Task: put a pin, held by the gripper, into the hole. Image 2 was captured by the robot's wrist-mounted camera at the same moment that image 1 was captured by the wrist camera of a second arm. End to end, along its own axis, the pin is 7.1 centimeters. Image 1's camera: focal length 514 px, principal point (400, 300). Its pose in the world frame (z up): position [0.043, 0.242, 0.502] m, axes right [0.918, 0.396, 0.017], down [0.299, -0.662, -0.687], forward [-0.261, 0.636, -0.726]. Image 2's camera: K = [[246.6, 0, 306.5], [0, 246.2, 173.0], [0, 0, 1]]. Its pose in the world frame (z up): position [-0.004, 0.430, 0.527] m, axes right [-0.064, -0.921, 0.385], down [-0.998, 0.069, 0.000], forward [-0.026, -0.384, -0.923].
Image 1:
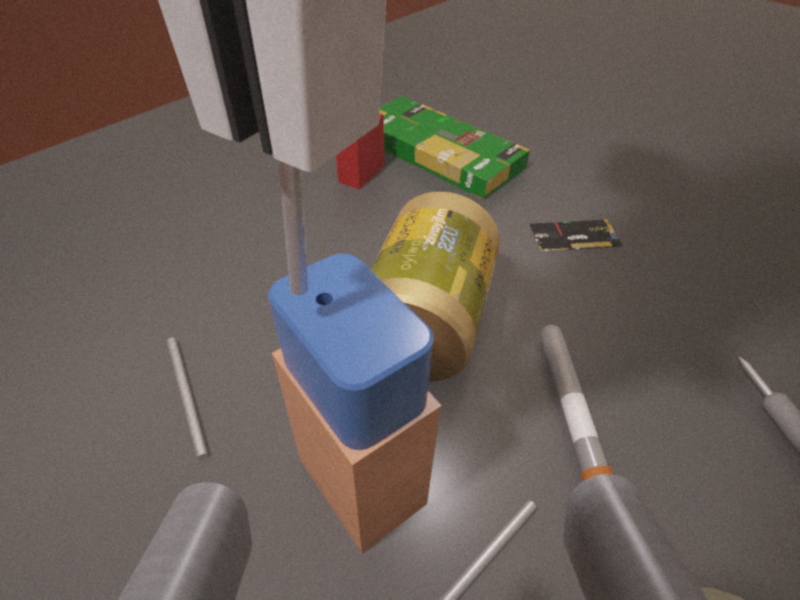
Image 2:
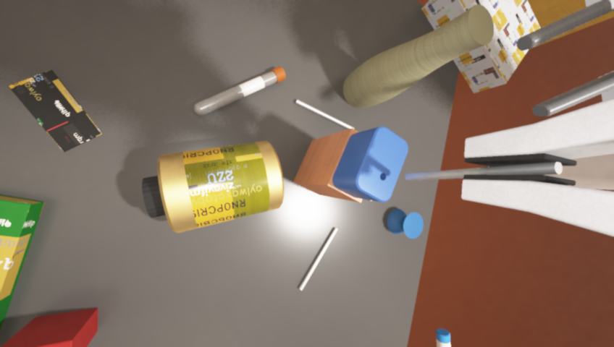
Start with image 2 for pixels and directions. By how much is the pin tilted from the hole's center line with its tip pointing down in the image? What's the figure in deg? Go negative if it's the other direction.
3
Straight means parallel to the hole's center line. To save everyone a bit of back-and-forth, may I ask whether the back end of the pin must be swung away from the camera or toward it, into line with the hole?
Away
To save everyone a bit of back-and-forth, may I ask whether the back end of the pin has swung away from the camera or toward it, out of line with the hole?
Toward
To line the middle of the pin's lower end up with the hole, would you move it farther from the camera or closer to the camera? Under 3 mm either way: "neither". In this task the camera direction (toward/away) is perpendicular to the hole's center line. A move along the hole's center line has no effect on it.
closer
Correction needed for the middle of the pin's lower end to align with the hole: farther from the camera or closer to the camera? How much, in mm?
closer, 9.1 mm
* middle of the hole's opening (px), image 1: (324, 298)
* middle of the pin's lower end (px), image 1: (299, 288)
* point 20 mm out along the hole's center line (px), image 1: (316, 243)
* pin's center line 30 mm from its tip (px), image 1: (291, 186)
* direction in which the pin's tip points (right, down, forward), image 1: [-0.09, 0.69, 0.72]
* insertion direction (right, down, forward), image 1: [-0.02, 0.69, 0.73]
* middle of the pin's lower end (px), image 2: (408, 177)
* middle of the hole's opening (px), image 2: (383, 176)
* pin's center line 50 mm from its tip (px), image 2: (494, 171)
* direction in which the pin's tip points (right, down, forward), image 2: [-0.35, 0.06, 0.93]
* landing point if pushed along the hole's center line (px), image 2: (394, 176)
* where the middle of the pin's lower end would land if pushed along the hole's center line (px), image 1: (304, 320)
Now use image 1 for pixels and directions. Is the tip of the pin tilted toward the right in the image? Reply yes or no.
no
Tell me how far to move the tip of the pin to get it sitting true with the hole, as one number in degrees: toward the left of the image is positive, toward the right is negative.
-4°
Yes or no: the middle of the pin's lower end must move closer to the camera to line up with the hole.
no
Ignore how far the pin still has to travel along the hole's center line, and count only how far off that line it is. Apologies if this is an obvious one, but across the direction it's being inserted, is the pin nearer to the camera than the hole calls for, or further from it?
nearer
